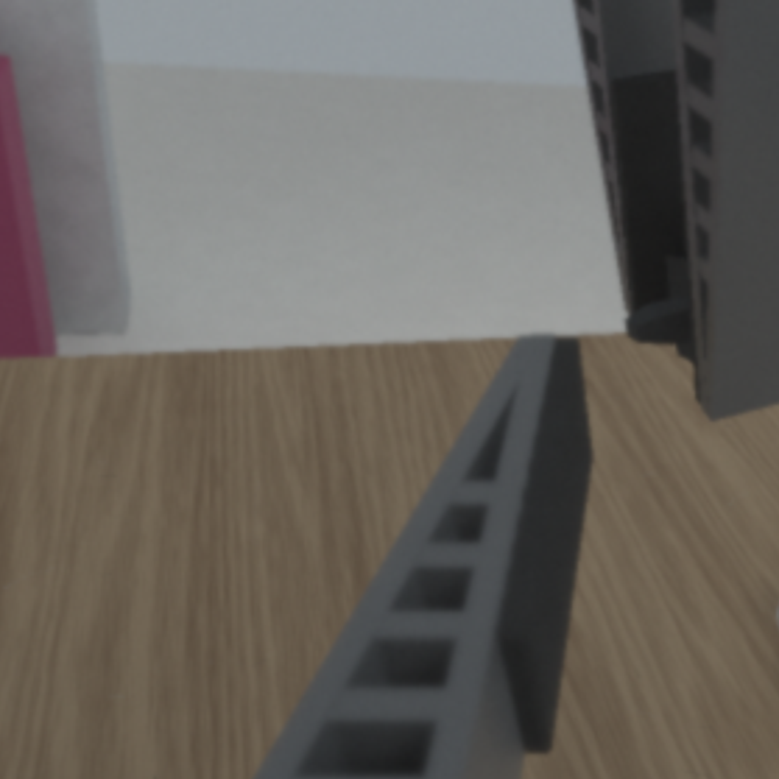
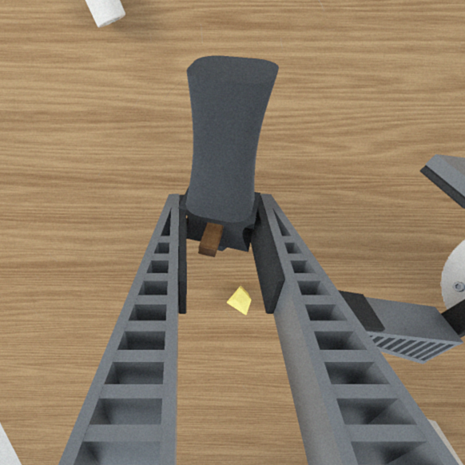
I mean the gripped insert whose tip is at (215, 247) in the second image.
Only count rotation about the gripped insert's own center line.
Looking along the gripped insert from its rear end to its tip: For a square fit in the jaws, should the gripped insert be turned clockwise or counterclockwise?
counterclockwise
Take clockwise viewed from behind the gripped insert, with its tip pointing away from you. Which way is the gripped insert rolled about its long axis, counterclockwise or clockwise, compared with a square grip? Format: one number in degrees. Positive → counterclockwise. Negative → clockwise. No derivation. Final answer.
-17
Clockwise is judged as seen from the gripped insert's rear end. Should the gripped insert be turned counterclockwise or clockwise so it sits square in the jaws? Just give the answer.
counterclockwise
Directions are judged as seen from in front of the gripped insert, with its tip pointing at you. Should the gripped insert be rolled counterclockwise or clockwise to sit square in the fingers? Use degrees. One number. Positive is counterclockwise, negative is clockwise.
-17
